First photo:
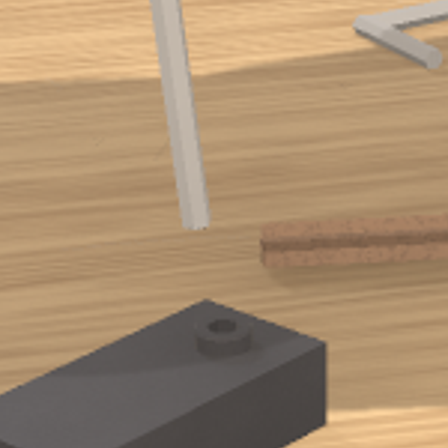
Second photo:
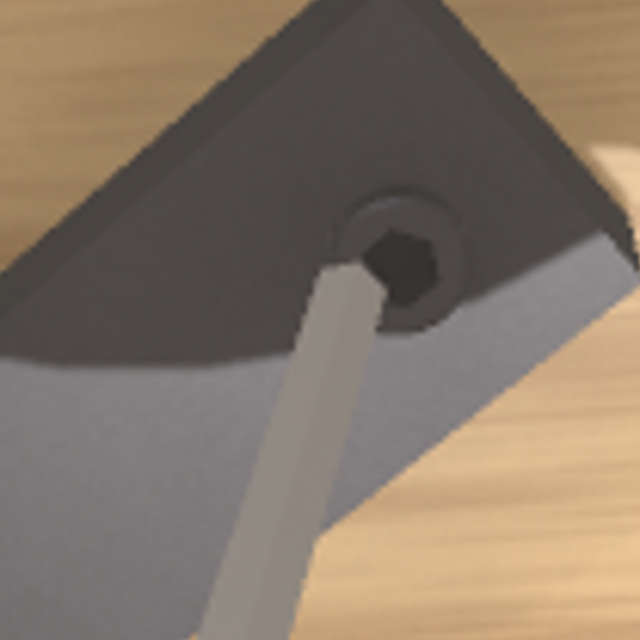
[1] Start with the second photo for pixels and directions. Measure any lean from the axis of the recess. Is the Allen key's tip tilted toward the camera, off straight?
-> Yes.
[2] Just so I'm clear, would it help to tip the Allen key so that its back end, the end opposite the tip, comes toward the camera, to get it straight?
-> Yes
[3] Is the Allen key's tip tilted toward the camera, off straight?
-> Yes.
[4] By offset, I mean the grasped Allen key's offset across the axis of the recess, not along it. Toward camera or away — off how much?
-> 3.5 mm toward the camera.
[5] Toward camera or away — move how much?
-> 3.5 mm away from the camera.
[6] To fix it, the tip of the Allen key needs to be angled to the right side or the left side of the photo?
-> It needs to be angled to the left side.
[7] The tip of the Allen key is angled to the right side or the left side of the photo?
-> It is angled to the right side.
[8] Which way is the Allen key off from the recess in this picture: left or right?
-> left
